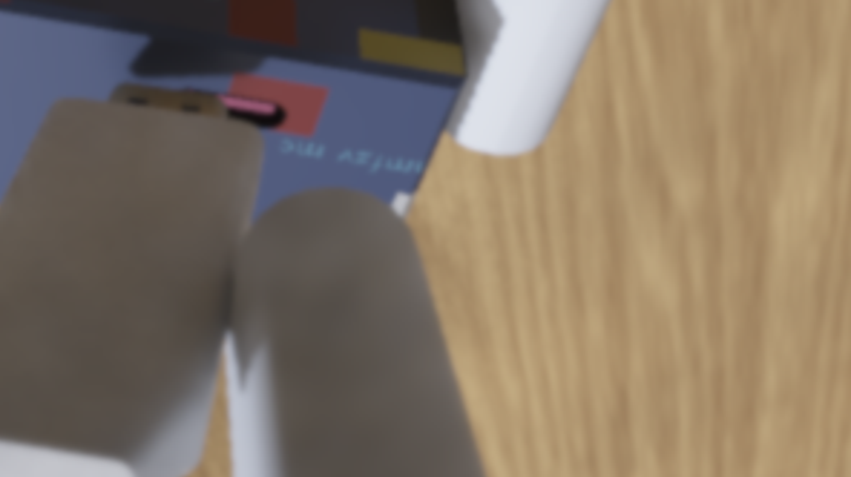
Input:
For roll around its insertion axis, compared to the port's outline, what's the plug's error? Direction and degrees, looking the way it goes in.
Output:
Counterclockwise 7.5°
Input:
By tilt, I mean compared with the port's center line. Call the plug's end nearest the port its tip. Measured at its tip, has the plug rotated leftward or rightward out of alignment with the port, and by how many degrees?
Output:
Rightward, 6.6°
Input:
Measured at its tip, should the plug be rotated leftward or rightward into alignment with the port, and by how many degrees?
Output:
Leftward, 6.6°
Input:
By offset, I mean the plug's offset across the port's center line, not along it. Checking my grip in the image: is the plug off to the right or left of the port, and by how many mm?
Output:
Left, 4.2 mm
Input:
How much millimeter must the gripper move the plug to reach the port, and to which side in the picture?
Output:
4.2 mm to the right
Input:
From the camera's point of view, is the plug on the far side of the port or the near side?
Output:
The near side
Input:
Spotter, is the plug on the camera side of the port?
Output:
Yes
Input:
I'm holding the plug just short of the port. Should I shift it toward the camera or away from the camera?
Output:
I should shift it away from the camera.
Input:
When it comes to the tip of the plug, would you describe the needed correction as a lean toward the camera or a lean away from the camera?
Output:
Toward
